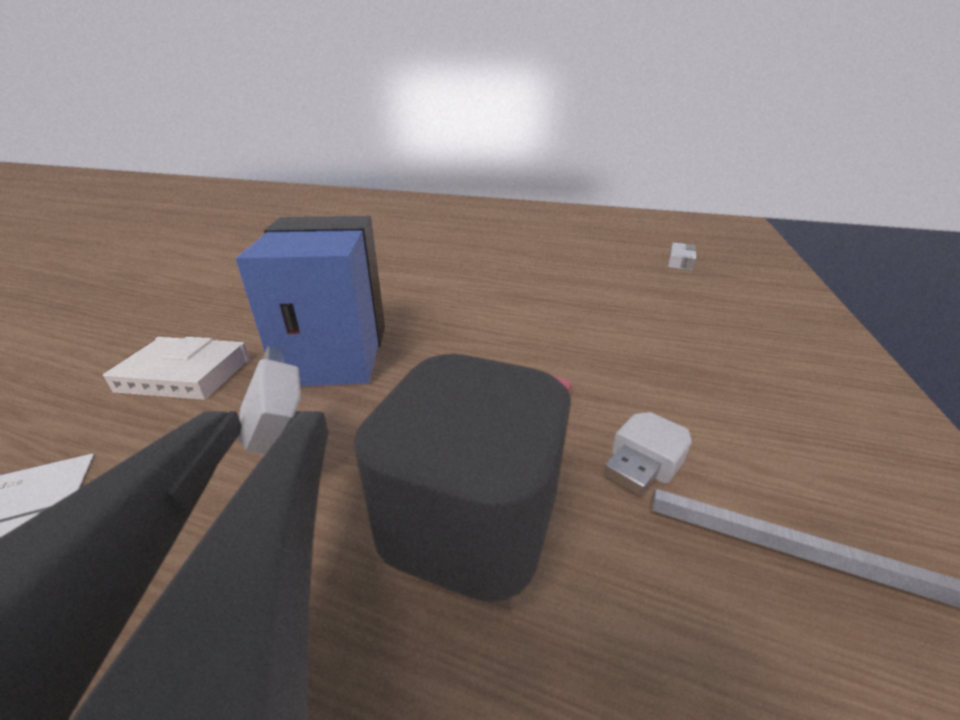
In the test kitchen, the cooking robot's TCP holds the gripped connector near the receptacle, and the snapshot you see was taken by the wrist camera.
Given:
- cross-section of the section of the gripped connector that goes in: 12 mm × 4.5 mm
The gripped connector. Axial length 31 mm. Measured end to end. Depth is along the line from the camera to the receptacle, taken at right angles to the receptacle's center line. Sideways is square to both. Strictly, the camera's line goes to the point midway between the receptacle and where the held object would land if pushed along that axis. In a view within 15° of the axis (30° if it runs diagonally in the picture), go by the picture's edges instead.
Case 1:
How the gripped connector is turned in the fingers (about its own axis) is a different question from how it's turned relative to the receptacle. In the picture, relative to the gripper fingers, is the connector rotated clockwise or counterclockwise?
It's rotated clockwise.

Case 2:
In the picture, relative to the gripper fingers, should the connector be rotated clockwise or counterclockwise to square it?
It should be rotated counterclockwise.

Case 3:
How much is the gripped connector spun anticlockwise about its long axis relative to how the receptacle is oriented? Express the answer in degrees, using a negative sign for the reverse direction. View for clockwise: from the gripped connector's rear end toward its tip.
-31.6

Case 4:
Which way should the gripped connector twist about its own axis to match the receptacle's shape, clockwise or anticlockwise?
Anticlockwise

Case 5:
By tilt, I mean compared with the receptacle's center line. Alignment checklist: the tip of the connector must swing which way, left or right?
right

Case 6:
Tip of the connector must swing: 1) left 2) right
2

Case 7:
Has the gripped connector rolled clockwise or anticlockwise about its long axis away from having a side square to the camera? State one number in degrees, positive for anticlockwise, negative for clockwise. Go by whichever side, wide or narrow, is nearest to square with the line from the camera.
-17.0
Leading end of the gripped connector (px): (269, 363)
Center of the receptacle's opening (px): (290, 319)
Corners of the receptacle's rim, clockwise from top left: (278, 303), (293, 303), (300, 334), (287, 334)
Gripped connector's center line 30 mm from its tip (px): (269, 432)
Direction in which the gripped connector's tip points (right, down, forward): [-0.35, -0.59, 0.73]
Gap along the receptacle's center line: 30 mm
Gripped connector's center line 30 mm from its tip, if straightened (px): (228, 429)
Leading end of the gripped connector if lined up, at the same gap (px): (261, 363)
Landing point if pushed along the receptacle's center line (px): (297, 319)
